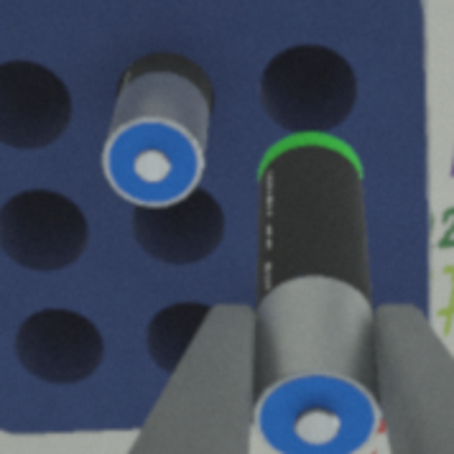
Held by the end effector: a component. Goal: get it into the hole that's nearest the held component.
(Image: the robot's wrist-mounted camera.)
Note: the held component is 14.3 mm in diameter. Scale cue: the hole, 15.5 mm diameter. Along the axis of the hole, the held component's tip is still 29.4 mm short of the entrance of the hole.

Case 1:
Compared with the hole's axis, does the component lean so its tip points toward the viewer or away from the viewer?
Toward
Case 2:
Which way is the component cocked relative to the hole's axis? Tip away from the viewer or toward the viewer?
Toward
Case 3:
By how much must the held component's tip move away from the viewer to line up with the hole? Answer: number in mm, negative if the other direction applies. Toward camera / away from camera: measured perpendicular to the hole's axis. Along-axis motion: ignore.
-0.4
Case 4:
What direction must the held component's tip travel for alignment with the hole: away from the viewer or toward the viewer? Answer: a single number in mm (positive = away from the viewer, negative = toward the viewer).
-0.4
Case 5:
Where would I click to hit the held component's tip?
[310, 174]
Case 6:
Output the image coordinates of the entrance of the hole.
[308, 89]
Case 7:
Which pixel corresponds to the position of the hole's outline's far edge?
[309, 134]
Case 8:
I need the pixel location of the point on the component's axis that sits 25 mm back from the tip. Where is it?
[313, 283]
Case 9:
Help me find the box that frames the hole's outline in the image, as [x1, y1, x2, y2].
[259, 44, 357, 134]
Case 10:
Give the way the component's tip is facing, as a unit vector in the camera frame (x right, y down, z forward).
[0.01, -0.54, 0.84]
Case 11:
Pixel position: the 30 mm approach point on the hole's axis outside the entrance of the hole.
[310, 174]
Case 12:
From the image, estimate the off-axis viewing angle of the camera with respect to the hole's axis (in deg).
23
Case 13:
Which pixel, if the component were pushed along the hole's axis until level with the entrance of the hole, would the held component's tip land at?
[308, 92]
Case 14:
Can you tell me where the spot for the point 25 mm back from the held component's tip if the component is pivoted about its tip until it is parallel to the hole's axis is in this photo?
[312, 263]
